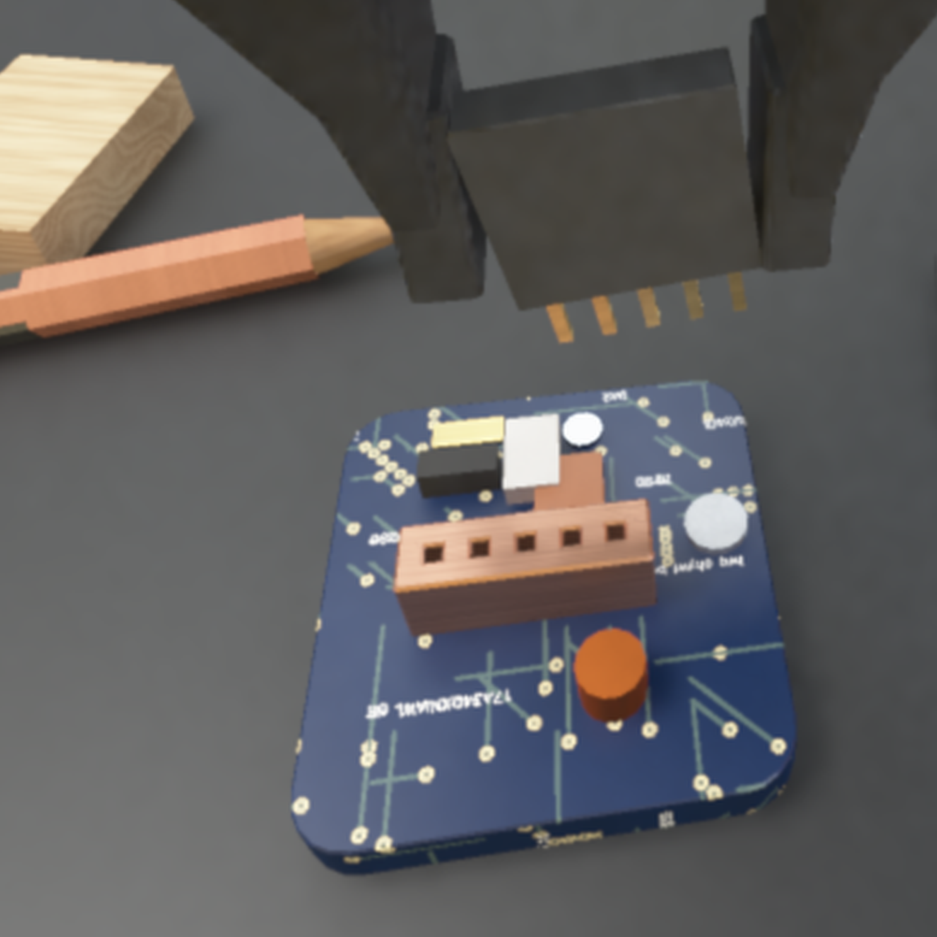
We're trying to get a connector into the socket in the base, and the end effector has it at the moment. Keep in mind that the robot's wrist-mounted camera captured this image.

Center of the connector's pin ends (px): (653, 320)
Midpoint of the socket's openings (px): (525, 541)
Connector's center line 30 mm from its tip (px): (602, 135)

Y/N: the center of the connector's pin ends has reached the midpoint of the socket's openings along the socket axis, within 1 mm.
No
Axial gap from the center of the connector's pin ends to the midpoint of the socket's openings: 16.8 mm
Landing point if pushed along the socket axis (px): (658, 410)

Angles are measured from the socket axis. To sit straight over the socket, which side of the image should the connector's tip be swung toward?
Left

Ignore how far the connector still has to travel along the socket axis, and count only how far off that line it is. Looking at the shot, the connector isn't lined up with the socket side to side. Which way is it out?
Right

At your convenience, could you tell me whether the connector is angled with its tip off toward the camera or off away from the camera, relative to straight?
Away

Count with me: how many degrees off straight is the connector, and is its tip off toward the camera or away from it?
5 degrees, away from the camera.

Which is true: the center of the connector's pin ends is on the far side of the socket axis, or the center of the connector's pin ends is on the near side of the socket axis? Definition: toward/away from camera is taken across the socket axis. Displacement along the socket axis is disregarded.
Far side
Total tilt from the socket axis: 9°
